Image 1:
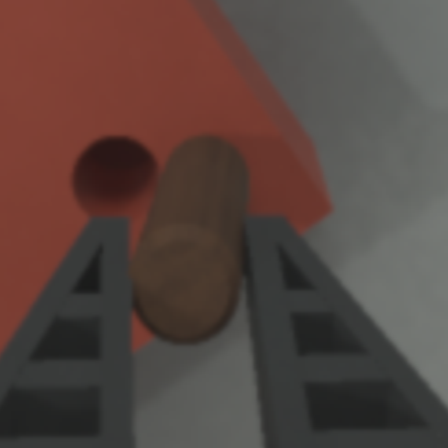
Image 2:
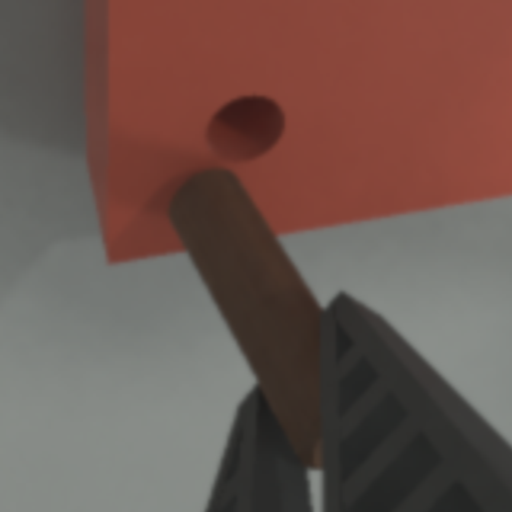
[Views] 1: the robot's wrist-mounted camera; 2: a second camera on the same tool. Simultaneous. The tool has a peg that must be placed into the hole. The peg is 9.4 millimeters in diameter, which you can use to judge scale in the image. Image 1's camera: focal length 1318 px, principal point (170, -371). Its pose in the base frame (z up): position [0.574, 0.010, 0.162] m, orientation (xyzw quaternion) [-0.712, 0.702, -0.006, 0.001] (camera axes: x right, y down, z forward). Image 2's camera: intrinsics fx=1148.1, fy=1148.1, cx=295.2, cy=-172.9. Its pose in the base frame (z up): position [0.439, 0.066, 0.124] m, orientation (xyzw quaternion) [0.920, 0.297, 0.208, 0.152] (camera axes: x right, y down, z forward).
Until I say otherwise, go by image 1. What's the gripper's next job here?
Swing the peg's rear end 5° right and 9° away from the camera, pivoting on its tip. Move the peg 9.7 mm left. Then push it straight in.
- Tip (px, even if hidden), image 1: (206, 178)
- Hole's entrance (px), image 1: (116, 180)
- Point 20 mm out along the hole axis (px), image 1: (109, 268)
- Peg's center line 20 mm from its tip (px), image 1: (194, 232)
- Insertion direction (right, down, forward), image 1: [-0.01, 0.01, 1.00]
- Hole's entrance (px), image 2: (245, 129)
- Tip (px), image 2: (202, 195)
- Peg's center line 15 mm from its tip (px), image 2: (256, 286)
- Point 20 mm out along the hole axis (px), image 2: (295, 252)
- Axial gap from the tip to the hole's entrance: 0.8 mm
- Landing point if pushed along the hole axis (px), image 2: (200, 191)
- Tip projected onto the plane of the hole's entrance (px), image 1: (206, 175)

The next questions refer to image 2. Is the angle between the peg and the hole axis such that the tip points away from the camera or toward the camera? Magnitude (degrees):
4° toward

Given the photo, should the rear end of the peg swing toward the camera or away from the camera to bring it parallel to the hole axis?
Toward
